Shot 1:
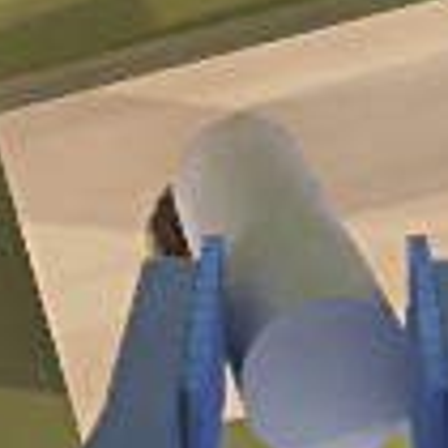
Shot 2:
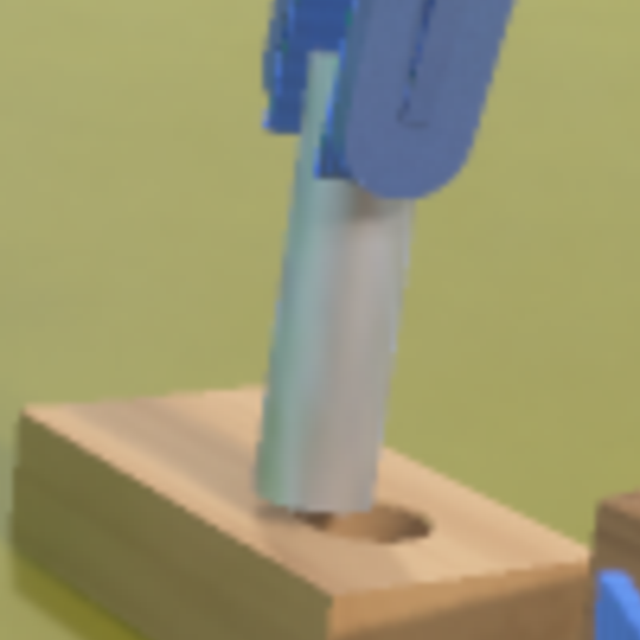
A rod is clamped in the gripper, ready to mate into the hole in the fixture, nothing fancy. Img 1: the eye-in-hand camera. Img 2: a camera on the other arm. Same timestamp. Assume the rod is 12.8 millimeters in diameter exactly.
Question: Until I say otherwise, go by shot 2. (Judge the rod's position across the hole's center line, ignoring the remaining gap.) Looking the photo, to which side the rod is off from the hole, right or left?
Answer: Left
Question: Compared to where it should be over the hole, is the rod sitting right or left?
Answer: left
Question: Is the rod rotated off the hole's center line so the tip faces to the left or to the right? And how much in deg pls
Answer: left, 2 degrees
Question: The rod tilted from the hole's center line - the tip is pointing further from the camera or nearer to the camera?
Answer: nearer
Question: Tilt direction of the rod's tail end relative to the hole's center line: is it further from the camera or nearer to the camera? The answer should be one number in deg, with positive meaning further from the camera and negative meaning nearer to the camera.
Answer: 5
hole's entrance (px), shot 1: [224, 237]
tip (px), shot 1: [241, 183]
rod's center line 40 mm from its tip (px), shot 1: [315, 348]
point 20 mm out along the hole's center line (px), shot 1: [239, 301]
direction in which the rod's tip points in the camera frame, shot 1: [-0.18, -0.26, 0.95]
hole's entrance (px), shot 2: [365, 519]
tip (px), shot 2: [311, 497]
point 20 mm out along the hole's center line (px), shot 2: [386, 335]
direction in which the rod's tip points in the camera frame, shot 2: [-0.11, 0.97, 0.20]
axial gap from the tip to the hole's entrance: 2.0 mm
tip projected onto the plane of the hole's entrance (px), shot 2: [309, 515]
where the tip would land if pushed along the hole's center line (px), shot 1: [240, 177]
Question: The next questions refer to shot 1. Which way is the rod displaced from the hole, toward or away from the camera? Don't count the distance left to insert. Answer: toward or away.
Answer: toward
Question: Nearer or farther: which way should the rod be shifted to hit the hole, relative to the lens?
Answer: Farther
